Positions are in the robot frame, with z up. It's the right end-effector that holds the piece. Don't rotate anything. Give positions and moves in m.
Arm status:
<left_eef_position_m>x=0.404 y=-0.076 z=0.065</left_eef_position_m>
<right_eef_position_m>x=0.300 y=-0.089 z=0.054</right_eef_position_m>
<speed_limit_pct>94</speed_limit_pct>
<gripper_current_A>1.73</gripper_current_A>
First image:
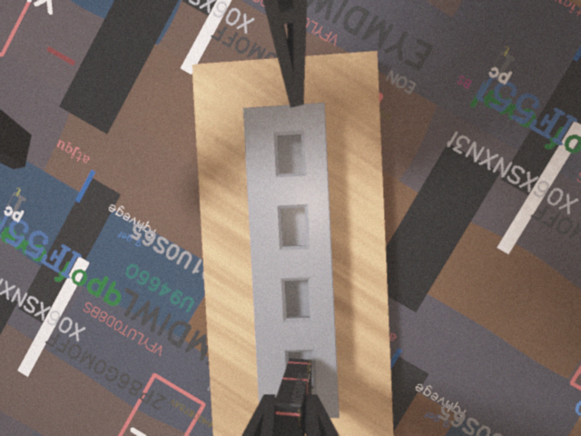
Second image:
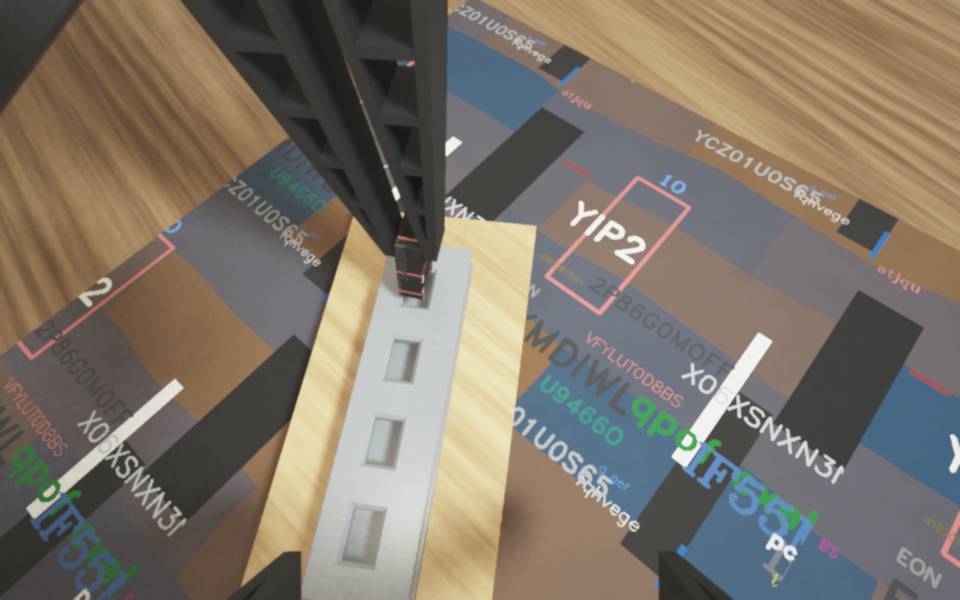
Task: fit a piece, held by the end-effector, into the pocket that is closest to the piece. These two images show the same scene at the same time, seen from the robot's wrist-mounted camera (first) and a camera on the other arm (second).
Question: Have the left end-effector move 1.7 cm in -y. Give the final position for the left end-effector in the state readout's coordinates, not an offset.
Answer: x=0.404 y=-0.093 z=0.065
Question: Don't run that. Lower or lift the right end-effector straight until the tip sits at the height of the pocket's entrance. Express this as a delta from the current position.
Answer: x=0.000 y=0.000 z=-0.003
